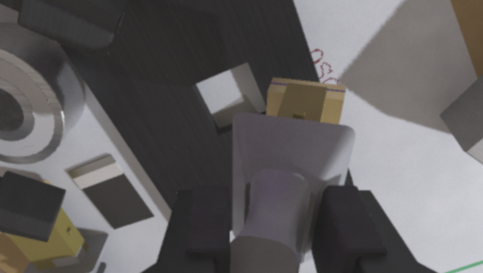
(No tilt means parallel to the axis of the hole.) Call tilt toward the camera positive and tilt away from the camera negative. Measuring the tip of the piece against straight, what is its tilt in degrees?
+5°
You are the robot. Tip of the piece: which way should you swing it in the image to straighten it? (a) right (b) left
b
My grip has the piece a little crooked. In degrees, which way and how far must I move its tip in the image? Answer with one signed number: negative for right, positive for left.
11°
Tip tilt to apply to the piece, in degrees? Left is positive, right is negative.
+11°
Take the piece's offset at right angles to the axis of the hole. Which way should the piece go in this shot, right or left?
It should go left.
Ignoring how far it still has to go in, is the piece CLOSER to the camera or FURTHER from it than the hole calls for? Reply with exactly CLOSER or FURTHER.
CLOSER
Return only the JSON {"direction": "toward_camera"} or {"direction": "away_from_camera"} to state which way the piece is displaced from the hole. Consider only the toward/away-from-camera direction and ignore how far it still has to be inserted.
{"direction": "toward_camera"}
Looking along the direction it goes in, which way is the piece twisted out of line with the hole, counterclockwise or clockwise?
It's twisted 25° clockwise out of line.
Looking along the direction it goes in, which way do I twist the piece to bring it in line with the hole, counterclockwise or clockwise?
Twist it 25° counterclockwise.
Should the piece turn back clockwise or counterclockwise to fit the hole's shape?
counterclockwise
